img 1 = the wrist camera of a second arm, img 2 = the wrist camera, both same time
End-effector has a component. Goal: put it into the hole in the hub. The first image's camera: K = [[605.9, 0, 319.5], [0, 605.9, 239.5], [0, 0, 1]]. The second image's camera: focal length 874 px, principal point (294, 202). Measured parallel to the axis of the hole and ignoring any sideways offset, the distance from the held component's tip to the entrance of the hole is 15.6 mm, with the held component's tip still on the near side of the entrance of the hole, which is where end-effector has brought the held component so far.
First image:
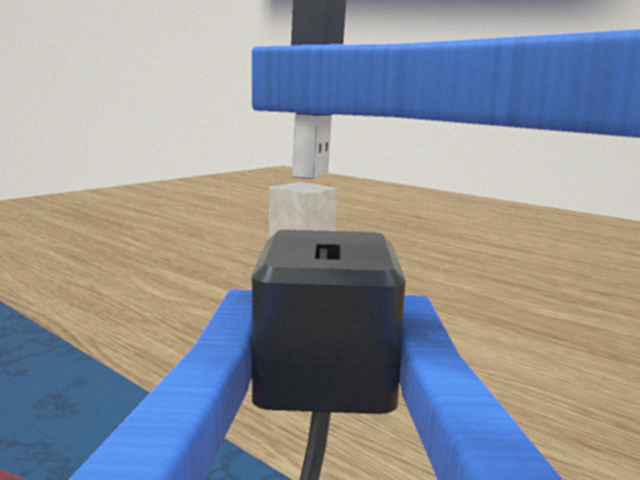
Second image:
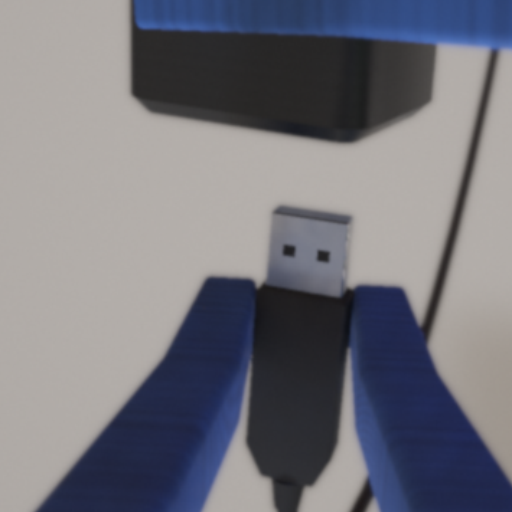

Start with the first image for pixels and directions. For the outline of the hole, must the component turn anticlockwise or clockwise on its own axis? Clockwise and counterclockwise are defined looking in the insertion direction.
anticlockwise
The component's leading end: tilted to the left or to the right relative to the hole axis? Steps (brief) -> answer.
Leading end at (310, 175)
30 mm back along its center line: (319, 16)
If it were straight, that would be at (314, 15)
The difference has a component of 5.7 px to the right
At about 5.32 px/mm, that's 5.7 / 5.32 = 1.1 mm
Its back end leans asin(1.1 / 30) = 2° that way, so its leading end points to the left
=> left
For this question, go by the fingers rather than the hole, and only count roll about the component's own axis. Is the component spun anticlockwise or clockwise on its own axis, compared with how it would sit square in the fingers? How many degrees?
13 degrees anticlockwise
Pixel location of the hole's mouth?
(327, 251)
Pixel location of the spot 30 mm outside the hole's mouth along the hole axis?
(332, 101)
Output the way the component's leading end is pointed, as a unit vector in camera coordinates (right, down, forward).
[-0.06, 0.97, 0.22]
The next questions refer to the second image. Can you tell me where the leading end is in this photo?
(312, 213)
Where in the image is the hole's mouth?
(306, 115)
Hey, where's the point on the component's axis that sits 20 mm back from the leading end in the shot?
(301, 334)
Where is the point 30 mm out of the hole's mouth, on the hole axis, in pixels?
(296, 310)
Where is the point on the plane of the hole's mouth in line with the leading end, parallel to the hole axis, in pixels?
(318, 111)
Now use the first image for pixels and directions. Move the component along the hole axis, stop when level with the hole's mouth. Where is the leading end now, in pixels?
(309, 250)
